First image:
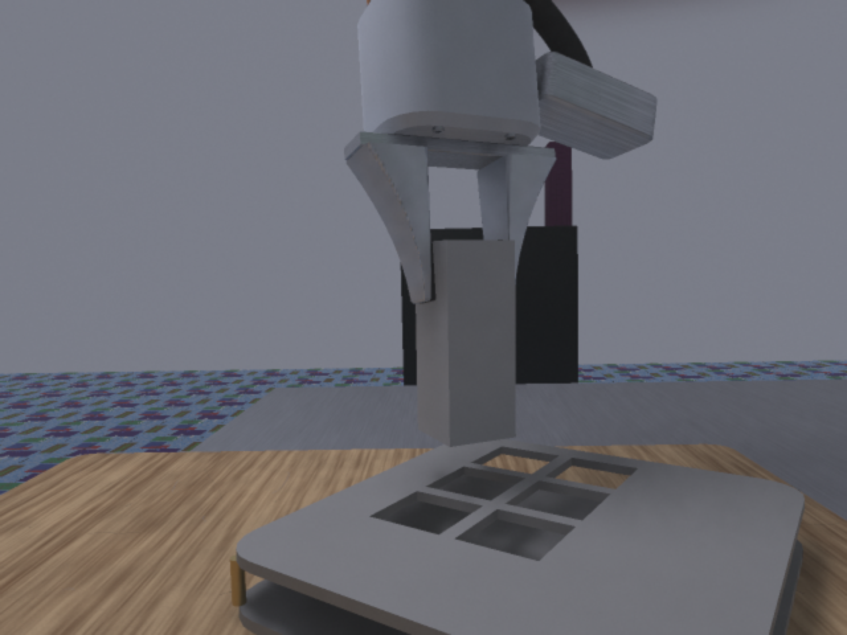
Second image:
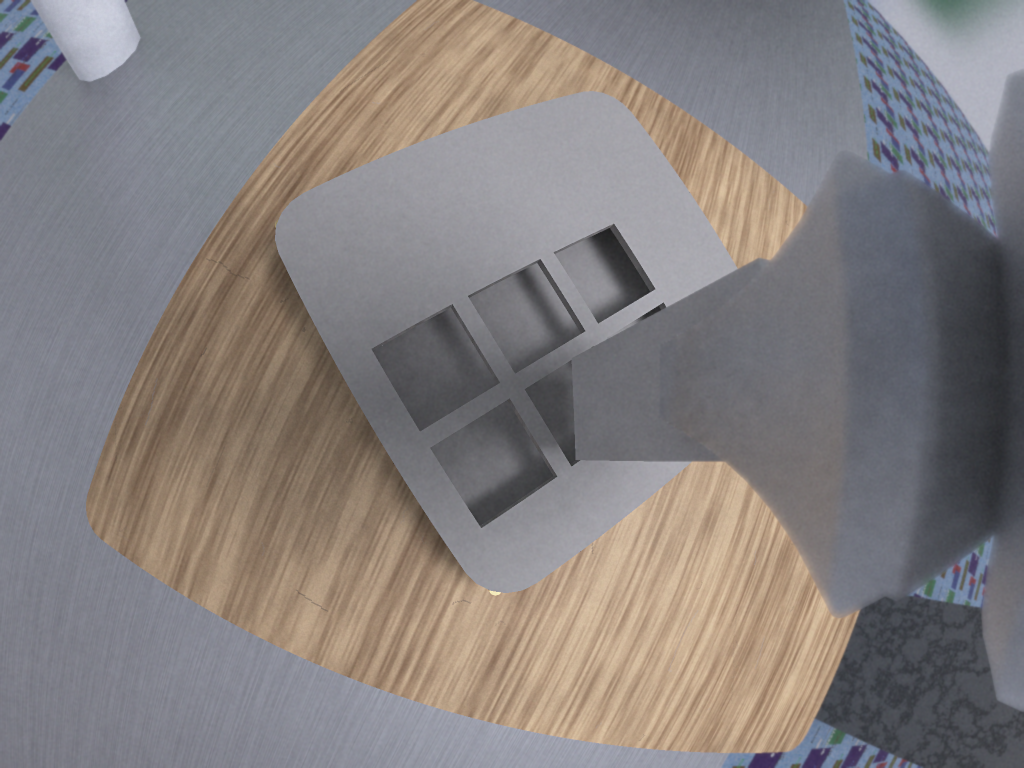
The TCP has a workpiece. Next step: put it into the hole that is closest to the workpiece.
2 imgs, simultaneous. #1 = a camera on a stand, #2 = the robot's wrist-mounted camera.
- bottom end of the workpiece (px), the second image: (619, 408)
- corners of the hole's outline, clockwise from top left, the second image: (524, 389), (594, 345), (637, 418), (571, 466)
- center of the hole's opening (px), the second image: (583, 404)
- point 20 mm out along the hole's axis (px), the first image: (475, 438)
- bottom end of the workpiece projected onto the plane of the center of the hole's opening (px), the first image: (466, 481)
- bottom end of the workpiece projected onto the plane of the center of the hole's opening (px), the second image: (591, 413)
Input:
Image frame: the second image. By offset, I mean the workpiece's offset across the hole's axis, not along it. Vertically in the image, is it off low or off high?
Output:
Low
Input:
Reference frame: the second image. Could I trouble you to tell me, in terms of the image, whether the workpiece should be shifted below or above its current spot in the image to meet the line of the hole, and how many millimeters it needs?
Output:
Above, 3.9 mm
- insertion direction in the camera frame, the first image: [0.02, 1.00, 0.09]
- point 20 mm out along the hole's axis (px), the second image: (607, 398)
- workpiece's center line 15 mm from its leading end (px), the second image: (642, 403)
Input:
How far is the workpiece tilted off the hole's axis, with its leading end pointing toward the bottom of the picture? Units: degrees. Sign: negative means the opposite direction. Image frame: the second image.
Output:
0.2
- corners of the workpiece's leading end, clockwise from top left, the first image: (417, 429), (479, 421), (515, 437), (449, 447)
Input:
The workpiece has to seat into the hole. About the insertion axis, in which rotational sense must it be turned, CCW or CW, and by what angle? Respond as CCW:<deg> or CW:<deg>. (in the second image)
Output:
CCW:30.9
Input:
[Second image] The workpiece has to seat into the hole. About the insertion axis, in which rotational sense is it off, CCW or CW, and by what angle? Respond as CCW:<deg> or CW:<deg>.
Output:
CW:30.9
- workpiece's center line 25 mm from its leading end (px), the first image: (464, 377)
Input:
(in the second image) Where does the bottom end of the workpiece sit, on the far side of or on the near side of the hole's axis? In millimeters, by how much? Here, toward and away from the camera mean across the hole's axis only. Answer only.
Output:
far side, 2.5 mm
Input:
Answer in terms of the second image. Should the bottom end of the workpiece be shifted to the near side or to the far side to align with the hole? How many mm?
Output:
near side, 2.5 mm
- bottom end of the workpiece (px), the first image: (465, 433)
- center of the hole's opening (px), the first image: (476, 482)
